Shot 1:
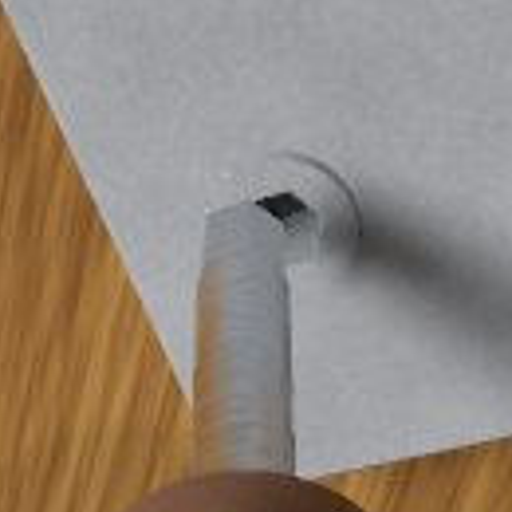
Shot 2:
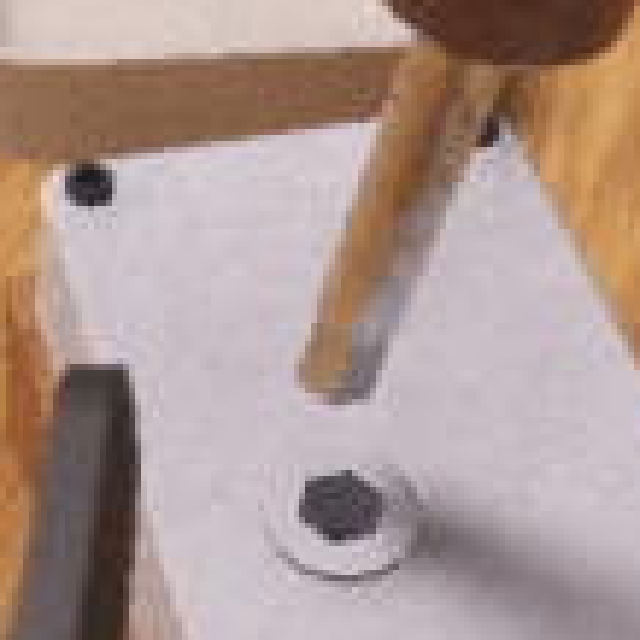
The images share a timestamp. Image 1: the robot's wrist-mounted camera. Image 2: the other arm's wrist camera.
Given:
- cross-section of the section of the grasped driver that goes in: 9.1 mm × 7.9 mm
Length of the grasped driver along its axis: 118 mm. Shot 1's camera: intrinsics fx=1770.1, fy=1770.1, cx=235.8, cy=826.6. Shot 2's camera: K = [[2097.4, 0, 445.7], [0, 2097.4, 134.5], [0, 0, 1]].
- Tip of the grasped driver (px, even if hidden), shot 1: (242, 237)
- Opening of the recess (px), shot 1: (281, 231)
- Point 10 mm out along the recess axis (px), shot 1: (271, 284)
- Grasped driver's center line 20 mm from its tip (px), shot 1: (242, 349)
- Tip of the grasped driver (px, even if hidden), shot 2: (333, 378)
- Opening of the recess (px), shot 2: (341, 506)
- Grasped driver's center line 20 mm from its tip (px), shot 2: (384, 246)
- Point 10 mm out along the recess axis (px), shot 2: (354, 449)
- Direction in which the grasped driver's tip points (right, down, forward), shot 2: [-0.28, 0.72, 0.63]
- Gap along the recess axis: 12.5 mm
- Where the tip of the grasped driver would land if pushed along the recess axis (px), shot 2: (317, 451)
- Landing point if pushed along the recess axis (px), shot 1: (256, 170)
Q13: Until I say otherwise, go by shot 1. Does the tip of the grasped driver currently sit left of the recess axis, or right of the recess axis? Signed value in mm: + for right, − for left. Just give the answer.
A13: -3.9
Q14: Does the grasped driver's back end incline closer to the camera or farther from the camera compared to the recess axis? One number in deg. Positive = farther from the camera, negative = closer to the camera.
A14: -3
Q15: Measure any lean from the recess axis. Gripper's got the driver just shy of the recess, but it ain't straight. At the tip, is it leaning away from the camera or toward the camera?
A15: Away
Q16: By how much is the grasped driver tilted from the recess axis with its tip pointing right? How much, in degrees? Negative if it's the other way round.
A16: -6
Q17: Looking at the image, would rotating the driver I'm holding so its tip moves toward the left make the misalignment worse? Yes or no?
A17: Yes
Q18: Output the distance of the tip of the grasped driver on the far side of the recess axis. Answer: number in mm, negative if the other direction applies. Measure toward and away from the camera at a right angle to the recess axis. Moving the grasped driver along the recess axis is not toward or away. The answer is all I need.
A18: -6.5
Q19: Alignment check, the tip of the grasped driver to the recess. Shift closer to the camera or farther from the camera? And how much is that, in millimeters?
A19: 6.5 mm farther
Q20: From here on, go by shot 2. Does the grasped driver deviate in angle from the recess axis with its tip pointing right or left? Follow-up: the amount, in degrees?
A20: 6° left
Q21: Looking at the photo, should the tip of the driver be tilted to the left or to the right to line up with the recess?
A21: To the right.
